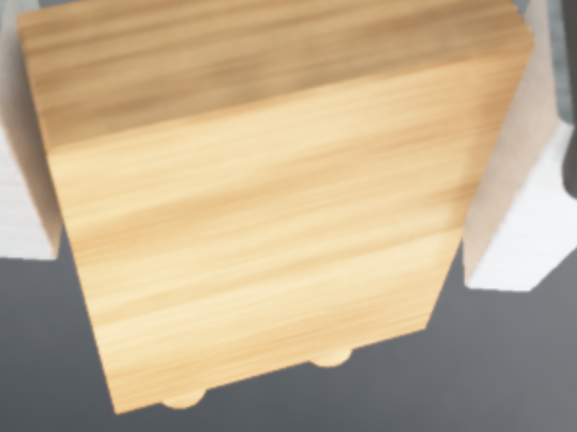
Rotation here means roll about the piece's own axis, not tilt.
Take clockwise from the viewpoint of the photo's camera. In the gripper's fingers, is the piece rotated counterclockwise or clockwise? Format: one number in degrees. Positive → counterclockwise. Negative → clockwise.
21

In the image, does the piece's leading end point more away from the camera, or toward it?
away

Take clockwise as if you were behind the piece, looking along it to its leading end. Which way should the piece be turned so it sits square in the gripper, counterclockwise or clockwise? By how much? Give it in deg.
21° clockwise

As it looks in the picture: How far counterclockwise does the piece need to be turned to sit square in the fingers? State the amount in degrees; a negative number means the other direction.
-21
